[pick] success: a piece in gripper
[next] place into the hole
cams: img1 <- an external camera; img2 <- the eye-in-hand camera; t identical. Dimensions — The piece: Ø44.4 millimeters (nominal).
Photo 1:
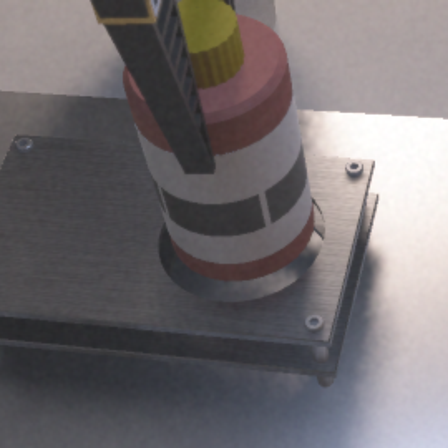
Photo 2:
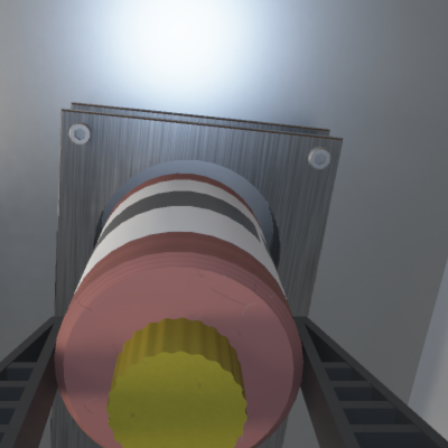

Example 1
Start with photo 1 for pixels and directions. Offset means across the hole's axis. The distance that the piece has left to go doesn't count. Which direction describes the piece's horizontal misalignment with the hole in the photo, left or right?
Right

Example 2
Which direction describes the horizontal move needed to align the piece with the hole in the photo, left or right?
Left

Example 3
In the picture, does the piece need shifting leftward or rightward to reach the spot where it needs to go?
It needs shifting leftward.

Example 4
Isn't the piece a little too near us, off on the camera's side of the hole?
No

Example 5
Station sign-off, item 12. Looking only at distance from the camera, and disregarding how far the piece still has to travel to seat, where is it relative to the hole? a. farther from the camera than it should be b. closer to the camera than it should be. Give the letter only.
a
